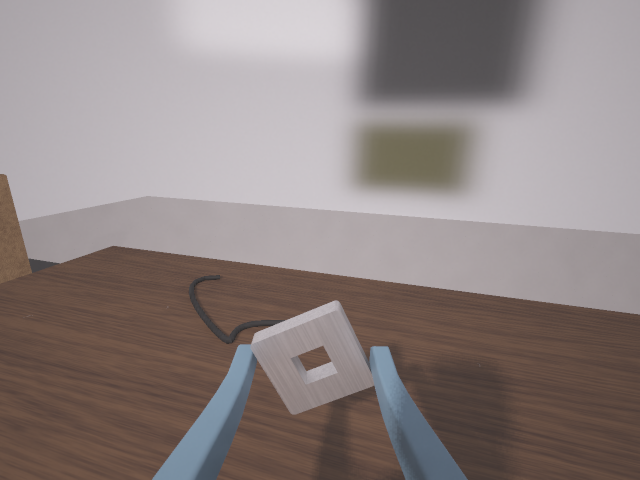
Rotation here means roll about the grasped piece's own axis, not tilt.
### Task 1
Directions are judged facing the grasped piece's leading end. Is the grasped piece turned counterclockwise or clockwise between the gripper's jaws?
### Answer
clockwise
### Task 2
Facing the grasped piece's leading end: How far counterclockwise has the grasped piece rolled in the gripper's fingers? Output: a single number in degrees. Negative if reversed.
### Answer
-26
